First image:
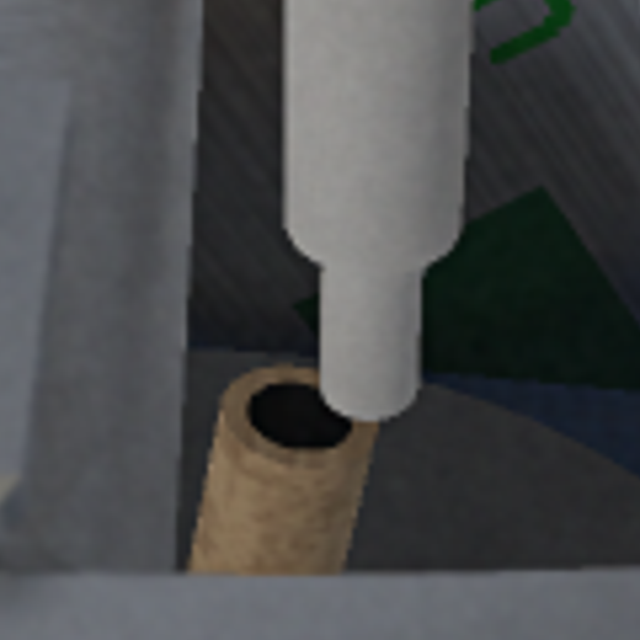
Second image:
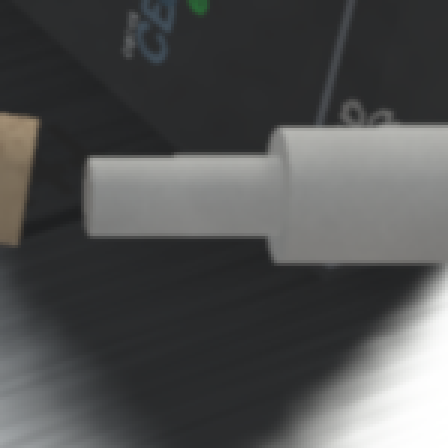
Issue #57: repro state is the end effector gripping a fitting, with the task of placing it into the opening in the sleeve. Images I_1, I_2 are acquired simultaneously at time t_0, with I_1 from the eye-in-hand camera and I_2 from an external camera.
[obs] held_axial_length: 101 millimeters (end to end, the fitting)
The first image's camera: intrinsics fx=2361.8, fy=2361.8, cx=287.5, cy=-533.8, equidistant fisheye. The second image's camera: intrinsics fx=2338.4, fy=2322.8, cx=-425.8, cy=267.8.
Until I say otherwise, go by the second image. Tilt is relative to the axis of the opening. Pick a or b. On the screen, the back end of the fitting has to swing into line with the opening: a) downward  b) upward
a

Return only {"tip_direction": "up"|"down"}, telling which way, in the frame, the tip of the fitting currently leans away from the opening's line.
{"tip_direction": "down"}

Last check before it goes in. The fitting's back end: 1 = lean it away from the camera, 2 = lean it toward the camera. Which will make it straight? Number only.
2

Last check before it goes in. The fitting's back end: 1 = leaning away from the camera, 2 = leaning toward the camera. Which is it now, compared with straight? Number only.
1

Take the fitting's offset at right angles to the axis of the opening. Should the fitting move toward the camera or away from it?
away

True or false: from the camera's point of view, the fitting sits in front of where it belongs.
True
